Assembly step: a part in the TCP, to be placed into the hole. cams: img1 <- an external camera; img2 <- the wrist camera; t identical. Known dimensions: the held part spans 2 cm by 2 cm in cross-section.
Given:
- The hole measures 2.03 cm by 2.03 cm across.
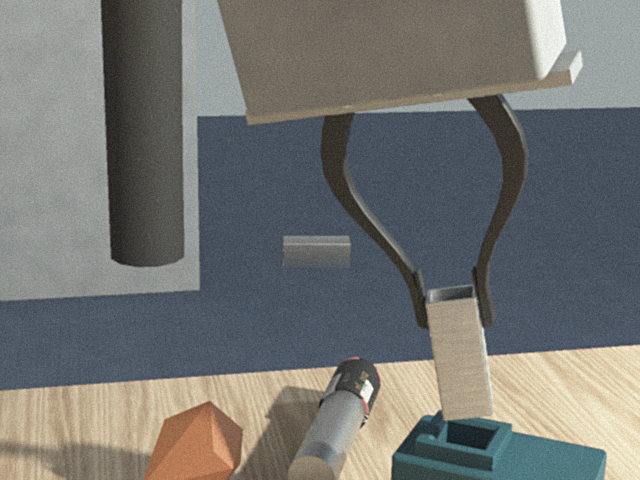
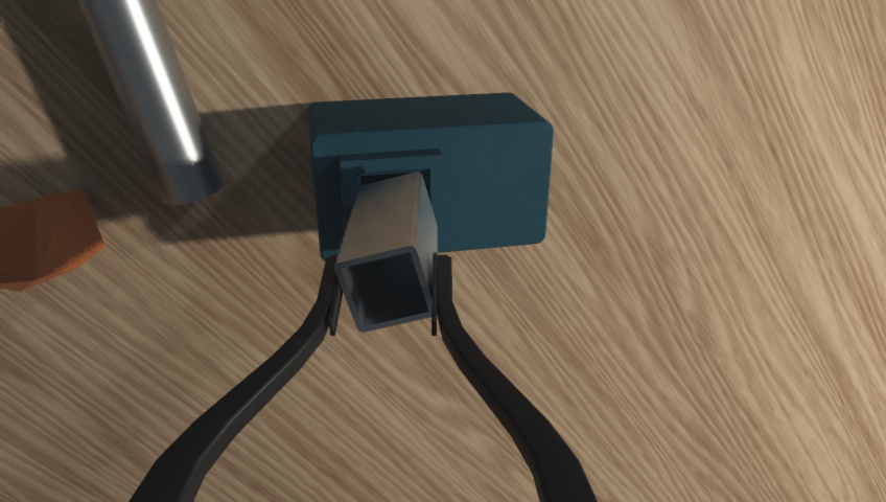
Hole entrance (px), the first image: (464, 432)
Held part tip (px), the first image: (468, 408)
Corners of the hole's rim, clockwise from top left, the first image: (448, 417), (495, 426), (482, 448), (433, 437)
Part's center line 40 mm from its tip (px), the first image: (454, 314)
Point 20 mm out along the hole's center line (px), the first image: (467, 386)
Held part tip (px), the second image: (398, 208)
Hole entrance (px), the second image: (394, 205)
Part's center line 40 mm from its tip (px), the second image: (388, 272)
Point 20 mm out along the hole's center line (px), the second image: (403, 232)
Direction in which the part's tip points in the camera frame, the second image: [0.00, -0.45, 0.89]
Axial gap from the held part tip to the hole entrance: 9 mm
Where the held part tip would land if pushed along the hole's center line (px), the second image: (394, 197)
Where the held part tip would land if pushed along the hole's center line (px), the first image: (467, 429)

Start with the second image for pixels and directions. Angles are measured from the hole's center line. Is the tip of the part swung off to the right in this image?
Yes.

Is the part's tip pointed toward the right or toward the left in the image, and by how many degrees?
Toward the right, 11°

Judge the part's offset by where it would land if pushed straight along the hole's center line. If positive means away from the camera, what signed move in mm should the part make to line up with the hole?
+3 mm

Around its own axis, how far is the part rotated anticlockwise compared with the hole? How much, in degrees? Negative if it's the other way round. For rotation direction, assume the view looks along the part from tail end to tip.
15

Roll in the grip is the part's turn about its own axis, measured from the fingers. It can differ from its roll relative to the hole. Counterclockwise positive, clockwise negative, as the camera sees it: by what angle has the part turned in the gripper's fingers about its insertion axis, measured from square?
15°
